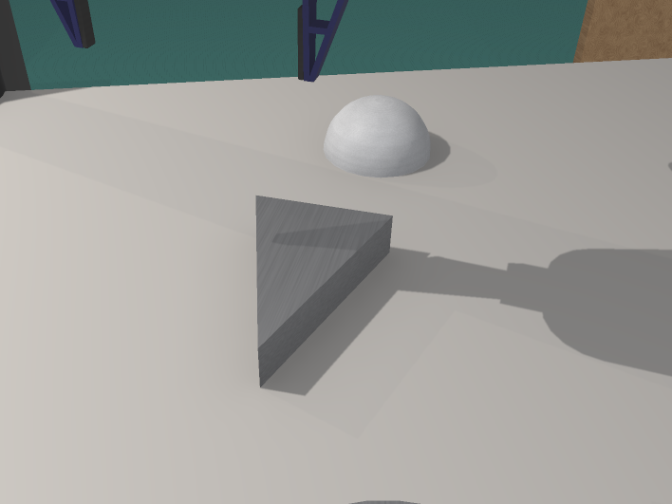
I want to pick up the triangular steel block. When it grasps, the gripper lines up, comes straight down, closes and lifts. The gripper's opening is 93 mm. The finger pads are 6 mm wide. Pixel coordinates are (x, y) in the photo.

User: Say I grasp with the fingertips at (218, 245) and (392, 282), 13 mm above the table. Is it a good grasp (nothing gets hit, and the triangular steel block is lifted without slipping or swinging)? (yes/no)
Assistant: yes
